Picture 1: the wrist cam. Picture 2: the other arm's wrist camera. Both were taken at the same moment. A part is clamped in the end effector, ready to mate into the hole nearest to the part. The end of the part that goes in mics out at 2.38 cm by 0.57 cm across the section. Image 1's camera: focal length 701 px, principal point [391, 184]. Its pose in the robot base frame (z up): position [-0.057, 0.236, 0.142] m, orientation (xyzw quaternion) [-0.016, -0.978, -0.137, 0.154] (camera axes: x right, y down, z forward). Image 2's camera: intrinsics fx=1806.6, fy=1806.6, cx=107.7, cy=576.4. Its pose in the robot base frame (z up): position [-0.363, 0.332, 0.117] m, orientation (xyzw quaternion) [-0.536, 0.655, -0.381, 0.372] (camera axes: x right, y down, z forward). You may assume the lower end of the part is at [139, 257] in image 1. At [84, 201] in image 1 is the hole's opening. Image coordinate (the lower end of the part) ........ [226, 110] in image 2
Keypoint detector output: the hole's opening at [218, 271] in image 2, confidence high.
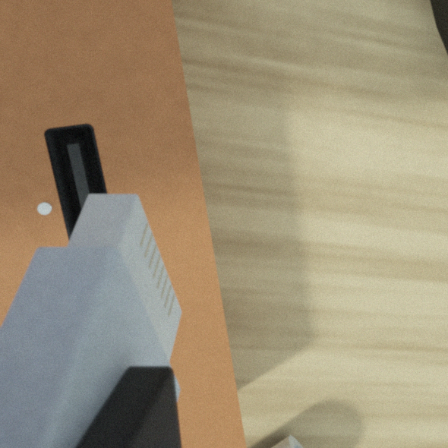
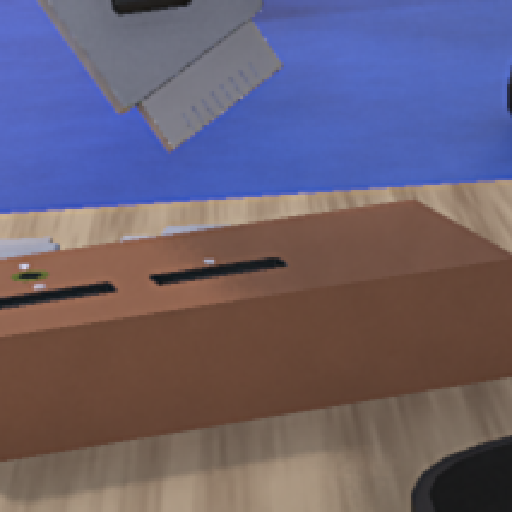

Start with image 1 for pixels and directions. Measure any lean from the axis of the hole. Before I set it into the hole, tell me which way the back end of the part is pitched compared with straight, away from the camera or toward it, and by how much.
Away from the camera by 34°

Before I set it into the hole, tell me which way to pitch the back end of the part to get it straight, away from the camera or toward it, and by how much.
Toward the camera by 34°

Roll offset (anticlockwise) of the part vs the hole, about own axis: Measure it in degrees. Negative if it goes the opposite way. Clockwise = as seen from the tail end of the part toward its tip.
0

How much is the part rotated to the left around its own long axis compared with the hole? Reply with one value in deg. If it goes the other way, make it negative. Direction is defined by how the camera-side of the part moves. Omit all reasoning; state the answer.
0

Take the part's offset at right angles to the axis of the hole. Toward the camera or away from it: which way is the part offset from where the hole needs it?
Toward

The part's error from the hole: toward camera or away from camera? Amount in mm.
Toward camera, 3 mm.

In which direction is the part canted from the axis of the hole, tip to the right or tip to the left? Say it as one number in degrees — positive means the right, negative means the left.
7
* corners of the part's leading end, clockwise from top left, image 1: [88, 192], [138, 192], [182, 311], [141, 311]
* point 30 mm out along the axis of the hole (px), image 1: [61, 270]
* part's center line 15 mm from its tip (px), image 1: [106, 363]
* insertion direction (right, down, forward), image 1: [-0.31, -0.26, 0.92]
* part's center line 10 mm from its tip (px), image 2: [192, 61]
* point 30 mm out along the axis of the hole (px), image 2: [209, 106]
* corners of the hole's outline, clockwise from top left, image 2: [149, 276], [276, 257], [287, 265], [159, 285]
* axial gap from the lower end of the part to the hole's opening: 31 mm
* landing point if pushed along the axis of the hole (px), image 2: [234, 284]
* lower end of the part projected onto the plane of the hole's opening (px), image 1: [144, 191]

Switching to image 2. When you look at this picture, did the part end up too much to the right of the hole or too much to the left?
right

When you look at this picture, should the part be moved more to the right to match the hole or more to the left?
left
